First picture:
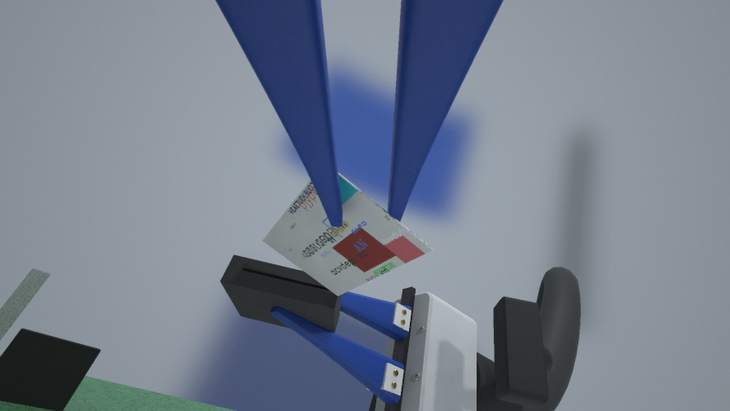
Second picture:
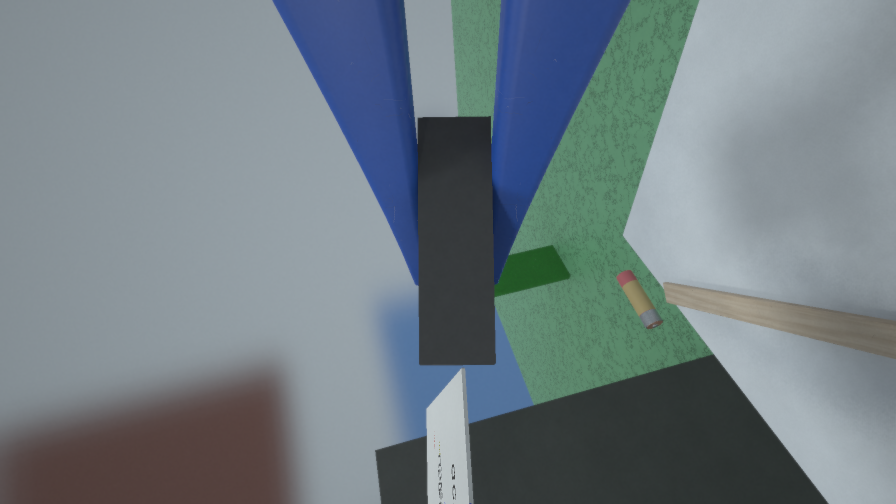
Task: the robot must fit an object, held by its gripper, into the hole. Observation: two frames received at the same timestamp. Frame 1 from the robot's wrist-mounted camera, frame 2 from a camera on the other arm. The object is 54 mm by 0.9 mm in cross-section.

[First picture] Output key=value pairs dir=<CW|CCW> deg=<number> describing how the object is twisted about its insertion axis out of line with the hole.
dir=CW deg=13
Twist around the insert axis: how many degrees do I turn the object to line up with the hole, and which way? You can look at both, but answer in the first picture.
13°, counterclockwise
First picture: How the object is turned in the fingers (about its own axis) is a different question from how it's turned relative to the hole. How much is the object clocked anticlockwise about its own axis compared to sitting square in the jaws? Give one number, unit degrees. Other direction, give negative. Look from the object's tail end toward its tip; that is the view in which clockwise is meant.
-29
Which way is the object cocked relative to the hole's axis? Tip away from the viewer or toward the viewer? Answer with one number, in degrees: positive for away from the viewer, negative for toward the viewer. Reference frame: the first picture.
15
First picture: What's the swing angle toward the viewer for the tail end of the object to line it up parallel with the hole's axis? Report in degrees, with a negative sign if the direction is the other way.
-15
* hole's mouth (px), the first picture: (286,279)
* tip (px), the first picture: (301,268)
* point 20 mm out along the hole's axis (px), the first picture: (282,263)
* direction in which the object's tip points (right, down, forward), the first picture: [-0.50, 0.42, 0.75]
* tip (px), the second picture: (442,391)
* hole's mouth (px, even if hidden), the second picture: (453,344)
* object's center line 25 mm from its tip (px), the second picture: (445,491)
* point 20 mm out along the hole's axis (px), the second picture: (453,410)
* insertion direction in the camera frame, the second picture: [-0.01, -1.00, 0.08]
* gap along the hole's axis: 12.1 mm
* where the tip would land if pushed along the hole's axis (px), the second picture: (441,349)
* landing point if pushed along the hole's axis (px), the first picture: (302,277)
